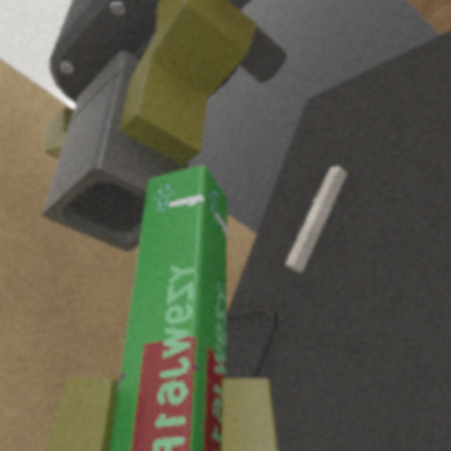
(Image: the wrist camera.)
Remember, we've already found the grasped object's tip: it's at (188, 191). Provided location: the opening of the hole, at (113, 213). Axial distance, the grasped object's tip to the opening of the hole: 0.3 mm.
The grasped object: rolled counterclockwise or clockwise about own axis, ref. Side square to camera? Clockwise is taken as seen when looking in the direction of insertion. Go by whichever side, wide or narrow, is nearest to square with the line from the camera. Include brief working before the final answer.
Across its tip, its midline runs from (160, 198) to (218, 183)
Square to the camera, that would run from (157, 188) to (220, 193)
So it's rolled about 28° counterclockwise
Final answer: counterclockwise
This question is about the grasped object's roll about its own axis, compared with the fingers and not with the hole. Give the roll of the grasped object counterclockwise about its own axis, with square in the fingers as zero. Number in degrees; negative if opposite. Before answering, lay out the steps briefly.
Across its tip, its midline runs from (160, 198) to (218, 183)
Square in the fingers, that would run from (157, 190) to (220, 191)
So it's rolled about 22° counterclockwise
Final answer: +22
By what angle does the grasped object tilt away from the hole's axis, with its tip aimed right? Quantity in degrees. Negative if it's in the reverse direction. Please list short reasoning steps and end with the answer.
Tip at (188, 191)
50 mm back along its center line: (173, 382)
If it were straight, that would be at (173, 383)
The difference has a component of 0.2 px right
At about 4.84 px/mm, that's 0.2 / 4.84 = 0.0 mm
Its rear end leans asin(0.0 / 50) = 0° that way
Final answer: 0
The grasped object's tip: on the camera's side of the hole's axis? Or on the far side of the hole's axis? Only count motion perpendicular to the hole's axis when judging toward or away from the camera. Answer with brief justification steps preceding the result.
Tip at (188, 191), hole at (113, 213)
Gap along the axis ≈ 0.3 mm
Pushed straight in, it lands at (188, 190)
Its miss has a component of 32.8 px towards the camera
Scale that way ≈ 2.11 px/mm
Offset = 32.8 / 2.11 = 15.5 mm
Final answer: camera's side
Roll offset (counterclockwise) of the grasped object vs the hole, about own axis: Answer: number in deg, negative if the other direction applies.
-27
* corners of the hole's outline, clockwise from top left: (63, 215), (101, 182), (162, 212), (123, 240)
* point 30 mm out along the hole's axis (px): (93, 313)
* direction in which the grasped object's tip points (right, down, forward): [0.00, -0.74, 0.68]
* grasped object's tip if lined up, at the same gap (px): (113, 214)
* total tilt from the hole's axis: 1°
